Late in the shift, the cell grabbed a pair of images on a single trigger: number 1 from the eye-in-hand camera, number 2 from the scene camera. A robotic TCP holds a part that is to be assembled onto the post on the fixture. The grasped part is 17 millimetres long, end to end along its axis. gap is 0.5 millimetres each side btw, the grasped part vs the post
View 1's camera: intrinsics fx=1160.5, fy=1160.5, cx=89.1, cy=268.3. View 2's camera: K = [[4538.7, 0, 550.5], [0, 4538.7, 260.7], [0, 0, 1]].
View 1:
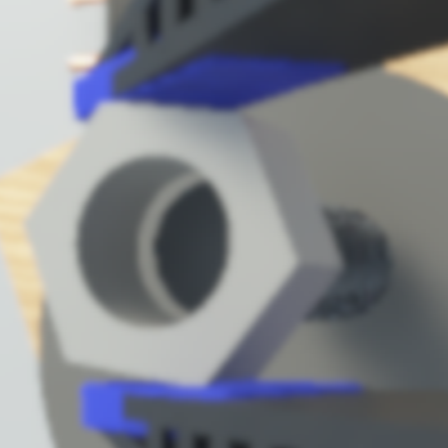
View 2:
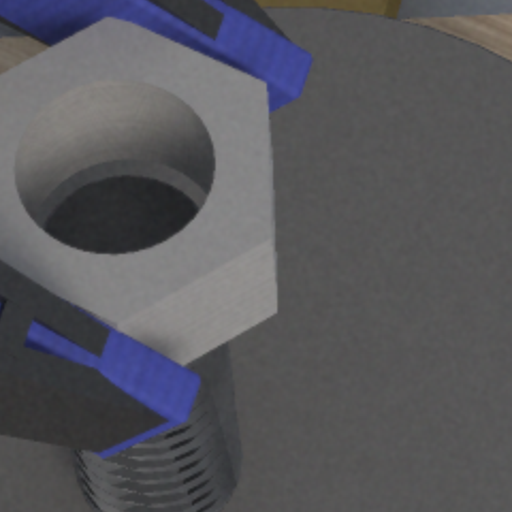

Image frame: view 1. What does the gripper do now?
It's lined up and straight, so push it straight on.
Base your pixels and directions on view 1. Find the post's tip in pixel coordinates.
[216, 249]
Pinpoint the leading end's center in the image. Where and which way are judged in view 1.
[208, 248]
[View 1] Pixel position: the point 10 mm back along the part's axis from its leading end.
[175, 244]
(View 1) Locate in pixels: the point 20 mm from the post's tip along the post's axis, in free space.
[149, 240]
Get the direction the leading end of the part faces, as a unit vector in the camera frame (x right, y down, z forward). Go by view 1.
[0.50, 0.03, 0.87]
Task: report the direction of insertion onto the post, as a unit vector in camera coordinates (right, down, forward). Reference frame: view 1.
[0.49, 0.03, 0.87]
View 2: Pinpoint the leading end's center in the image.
[125, 243]
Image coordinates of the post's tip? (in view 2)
[124, 250]
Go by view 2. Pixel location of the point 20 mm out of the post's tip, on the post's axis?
[109, 159]
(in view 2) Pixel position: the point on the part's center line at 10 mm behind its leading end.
[119, 198]
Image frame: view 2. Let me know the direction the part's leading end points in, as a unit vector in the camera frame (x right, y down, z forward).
[-0.02, 0.47, 0.88]
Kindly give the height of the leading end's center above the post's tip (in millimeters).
1.7
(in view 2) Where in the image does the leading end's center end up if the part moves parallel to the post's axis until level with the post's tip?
[127, 251]
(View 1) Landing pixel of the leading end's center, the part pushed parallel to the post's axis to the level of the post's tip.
[213, 248]
